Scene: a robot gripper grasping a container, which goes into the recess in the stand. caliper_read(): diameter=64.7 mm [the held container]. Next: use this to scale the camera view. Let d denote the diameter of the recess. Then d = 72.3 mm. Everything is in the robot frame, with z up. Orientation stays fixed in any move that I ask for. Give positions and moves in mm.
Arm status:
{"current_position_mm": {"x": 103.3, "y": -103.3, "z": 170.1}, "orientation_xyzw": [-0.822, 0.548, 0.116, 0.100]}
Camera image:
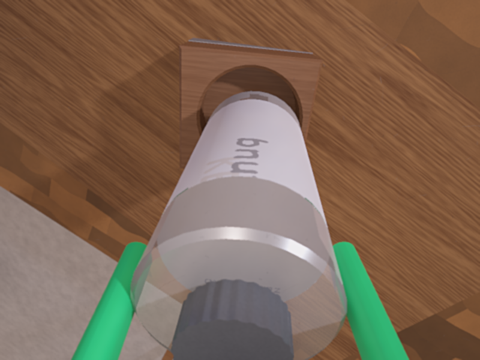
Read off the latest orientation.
[-0.822, 0.548, 0.116, 0.100]
